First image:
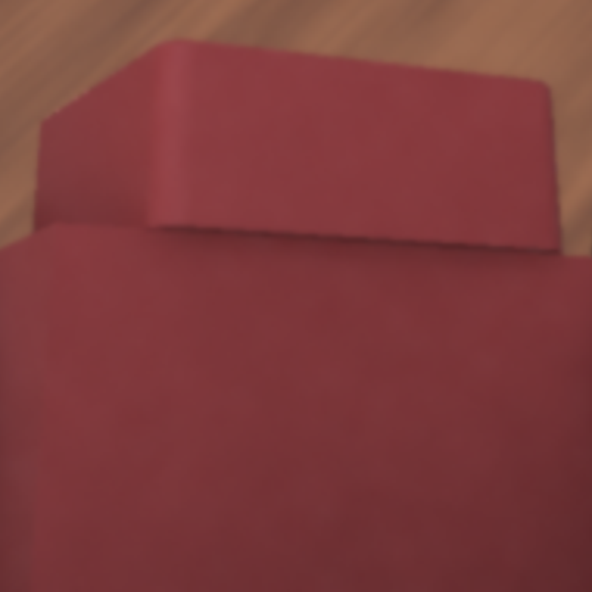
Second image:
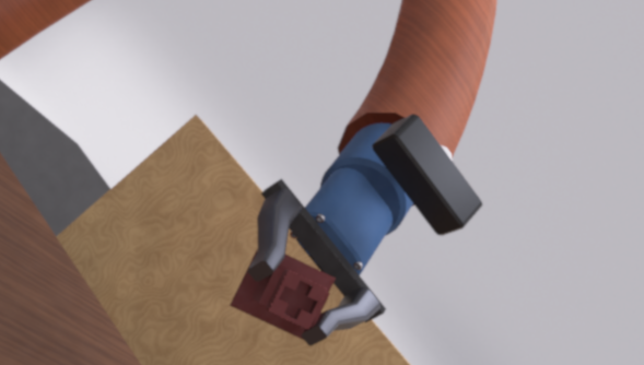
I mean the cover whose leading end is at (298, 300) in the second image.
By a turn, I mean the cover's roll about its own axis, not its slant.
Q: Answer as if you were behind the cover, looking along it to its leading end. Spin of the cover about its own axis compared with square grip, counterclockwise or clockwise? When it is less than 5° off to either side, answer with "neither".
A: Clockwise
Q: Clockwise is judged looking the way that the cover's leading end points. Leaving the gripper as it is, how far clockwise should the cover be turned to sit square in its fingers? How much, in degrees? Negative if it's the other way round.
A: -24.4
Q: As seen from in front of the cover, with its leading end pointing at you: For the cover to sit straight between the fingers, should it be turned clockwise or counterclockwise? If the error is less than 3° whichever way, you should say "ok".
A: Clockwise
